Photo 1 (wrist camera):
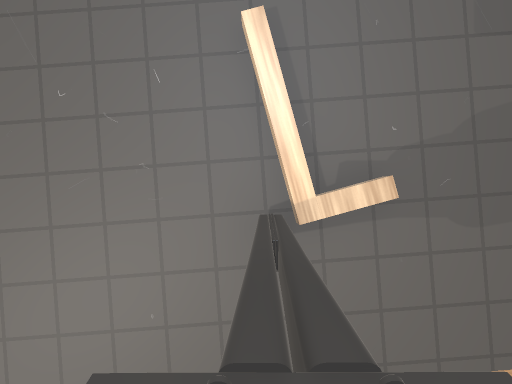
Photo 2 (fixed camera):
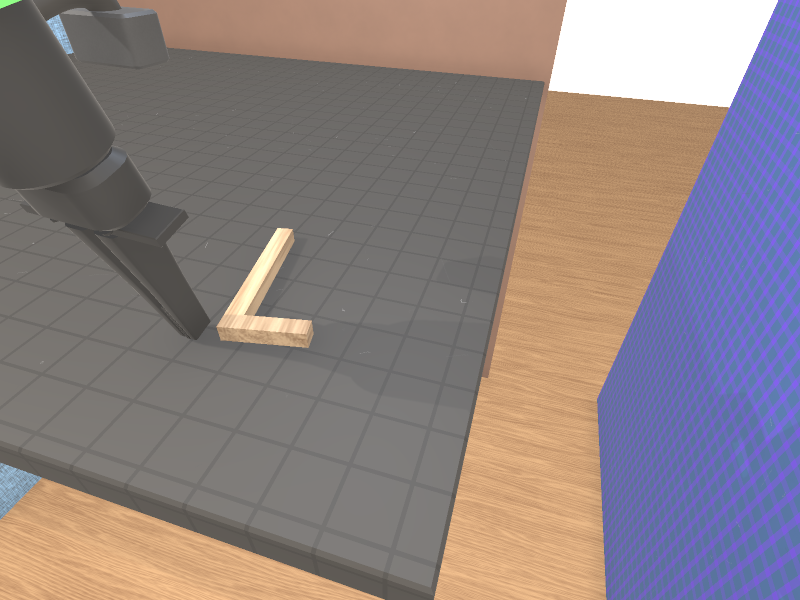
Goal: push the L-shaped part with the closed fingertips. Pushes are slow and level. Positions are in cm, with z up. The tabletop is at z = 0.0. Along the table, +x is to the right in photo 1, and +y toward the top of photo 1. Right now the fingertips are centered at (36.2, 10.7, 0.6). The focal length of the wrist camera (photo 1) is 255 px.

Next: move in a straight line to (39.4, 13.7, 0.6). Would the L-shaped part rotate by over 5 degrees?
Yes
